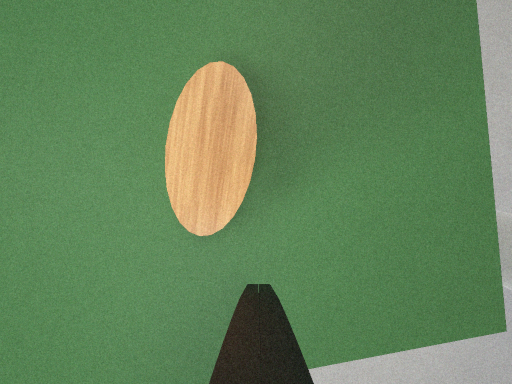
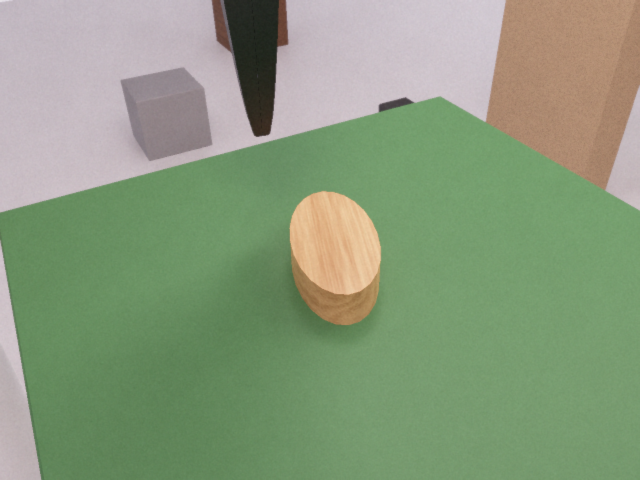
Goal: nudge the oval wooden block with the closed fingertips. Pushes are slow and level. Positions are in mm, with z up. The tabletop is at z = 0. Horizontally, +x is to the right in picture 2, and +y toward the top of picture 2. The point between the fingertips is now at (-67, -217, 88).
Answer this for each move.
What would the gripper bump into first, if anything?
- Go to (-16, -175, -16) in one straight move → The table
